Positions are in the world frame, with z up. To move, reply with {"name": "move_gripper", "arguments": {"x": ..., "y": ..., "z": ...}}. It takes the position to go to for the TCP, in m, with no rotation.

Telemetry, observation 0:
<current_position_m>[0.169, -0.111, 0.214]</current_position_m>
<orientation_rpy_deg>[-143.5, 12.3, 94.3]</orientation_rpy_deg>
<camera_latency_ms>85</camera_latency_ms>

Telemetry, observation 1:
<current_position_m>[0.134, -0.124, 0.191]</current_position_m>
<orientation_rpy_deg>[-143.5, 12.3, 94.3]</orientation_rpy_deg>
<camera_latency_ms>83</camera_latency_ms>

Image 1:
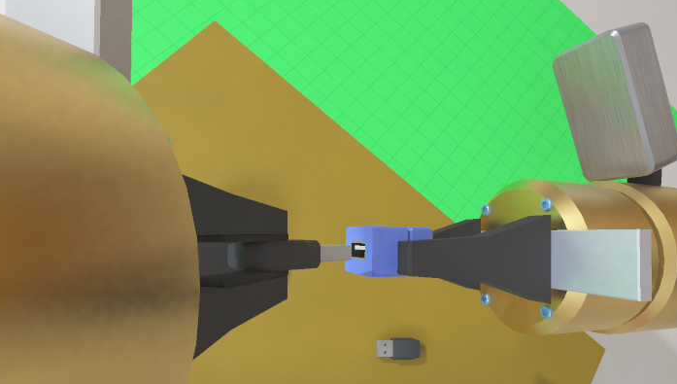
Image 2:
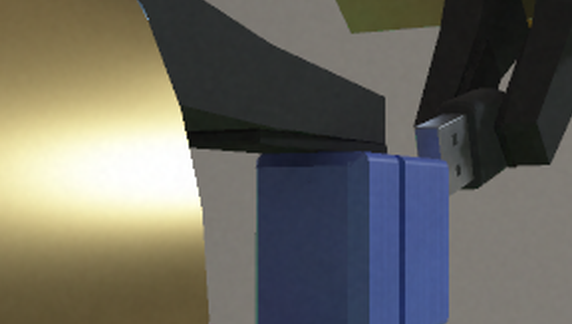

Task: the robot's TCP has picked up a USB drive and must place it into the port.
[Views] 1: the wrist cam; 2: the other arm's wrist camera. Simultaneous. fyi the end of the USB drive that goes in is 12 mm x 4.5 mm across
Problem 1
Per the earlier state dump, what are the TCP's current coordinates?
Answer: [0.134, -0.124, 0.191]
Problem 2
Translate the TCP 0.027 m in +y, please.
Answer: {"name": "move_gripper", "arguments": {"x": 0.134, "y": -0.097, "z": 0.191}}
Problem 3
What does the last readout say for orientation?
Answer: [-143.5, 12.3, 94.3]
